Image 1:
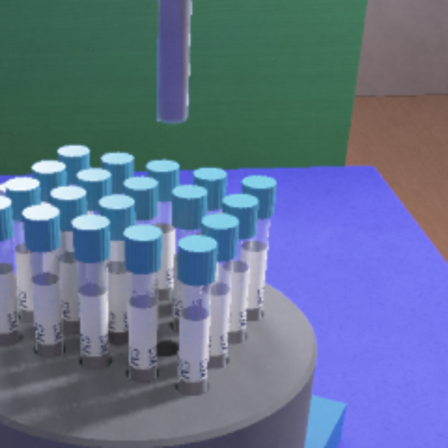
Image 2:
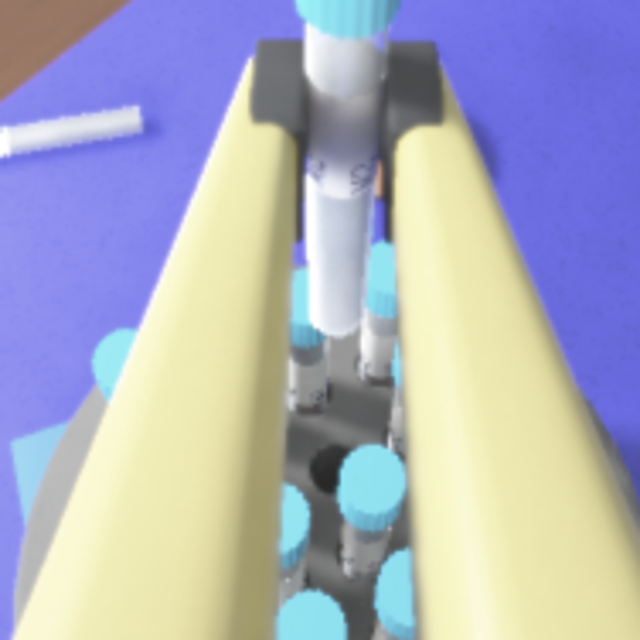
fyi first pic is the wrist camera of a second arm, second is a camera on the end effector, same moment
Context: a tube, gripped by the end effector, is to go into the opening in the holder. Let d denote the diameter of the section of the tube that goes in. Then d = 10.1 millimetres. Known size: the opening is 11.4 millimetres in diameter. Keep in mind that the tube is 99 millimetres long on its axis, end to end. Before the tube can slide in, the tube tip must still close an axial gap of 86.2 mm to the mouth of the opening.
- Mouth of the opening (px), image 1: (164, 348)
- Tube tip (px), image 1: (172, 119)
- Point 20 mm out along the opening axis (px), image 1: (165, 301)
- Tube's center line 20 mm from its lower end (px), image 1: (173, 54)
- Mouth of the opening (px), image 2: (334, 468)
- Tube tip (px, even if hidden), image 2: (337, 311)
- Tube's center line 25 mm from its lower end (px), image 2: (340, 245)
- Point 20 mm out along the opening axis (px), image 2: (335, 440)
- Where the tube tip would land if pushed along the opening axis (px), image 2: (332, 465)
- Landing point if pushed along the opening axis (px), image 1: (167, 348)
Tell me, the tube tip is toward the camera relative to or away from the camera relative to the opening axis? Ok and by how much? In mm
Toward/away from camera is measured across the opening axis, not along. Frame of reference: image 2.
Away, 0.8 mm
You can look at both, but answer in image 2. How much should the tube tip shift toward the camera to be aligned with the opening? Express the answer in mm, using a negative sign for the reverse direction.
0.8
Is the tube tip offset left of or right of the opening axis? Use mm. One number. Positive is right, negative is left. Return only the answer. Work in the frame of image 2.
-0.5
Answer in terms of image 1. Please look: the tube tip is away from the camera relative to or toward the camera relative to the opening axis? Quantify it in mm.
Toward, 0.2 mm
